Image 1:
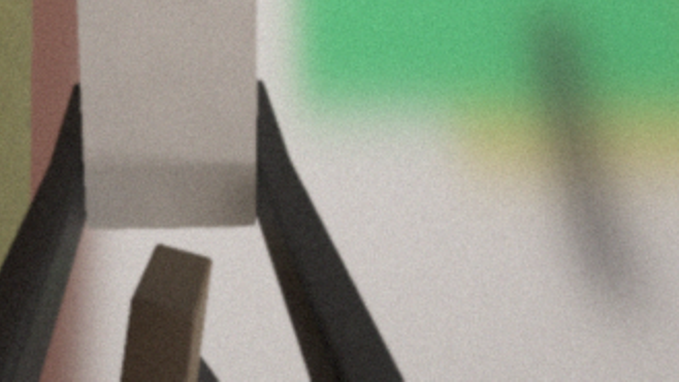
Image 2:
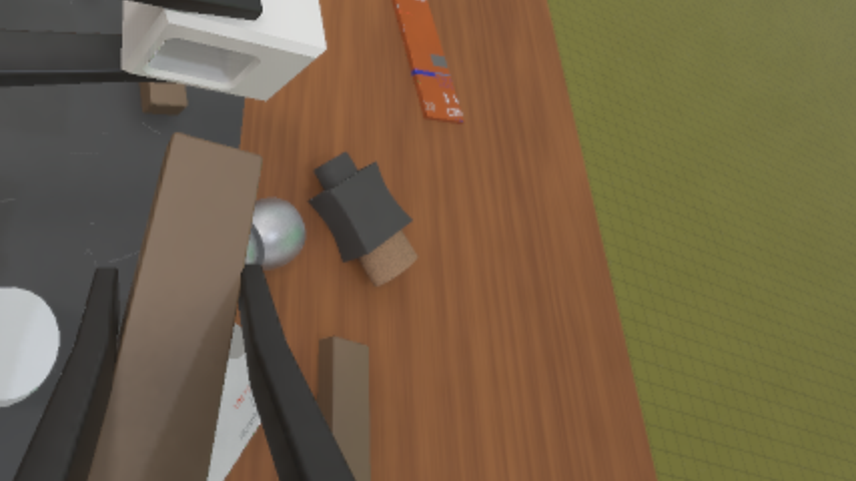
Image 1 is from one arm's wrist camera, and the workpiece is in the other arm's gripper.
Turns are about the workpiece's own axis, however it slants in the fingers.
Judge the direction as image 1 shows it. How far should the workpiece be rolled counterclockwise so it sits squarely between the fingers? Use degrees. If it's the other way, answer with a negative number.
-10
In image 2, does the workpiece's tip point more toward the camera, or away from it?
Away
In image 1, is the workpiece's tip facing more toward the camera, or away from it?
Toward
